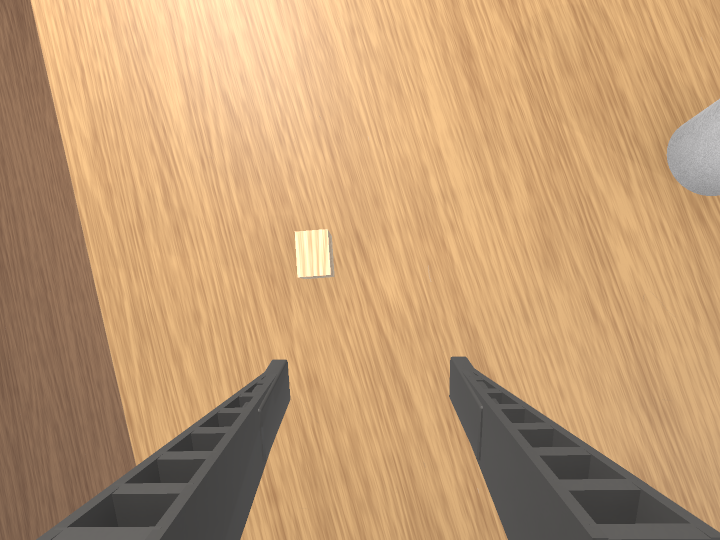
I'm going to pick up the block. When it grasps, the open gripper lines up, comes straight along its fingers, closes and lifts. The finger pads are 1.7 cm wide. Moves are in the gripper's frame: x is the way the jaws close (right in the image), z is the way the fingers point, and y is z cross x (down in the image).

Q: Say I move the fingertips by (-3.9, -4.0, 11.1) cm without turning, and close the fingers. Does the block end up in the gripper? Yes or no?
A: Yes

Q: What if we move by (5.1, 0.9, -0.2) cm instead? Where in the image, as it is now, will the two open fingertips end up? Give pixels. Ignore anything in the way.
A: (403, 398) and (566, 396)

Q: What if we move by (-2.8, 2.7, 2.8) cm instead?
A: (254, 399) and (383, 397)
